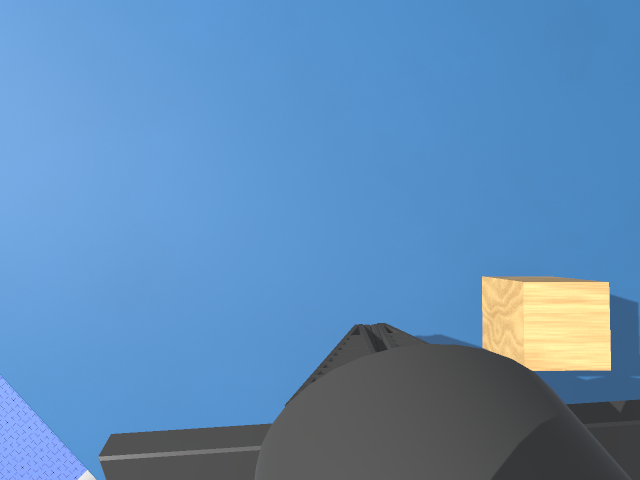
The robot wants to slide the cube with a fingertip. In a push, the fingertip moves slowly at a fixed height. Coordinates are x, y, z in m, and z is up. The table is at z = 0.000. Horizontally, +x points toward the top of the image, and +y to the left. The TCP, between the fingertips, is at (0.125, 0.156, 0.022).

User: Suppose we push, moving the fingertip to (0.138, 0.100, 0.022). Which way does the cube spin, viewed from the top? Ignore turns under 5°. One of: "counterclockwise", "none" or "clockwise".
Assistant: clockwise

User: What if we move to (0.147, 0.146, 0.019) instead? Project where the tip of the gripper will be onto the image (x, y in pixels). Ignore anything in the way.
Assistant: (396, 259)

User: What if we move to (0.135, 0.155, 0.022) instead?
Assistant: (372, 298)
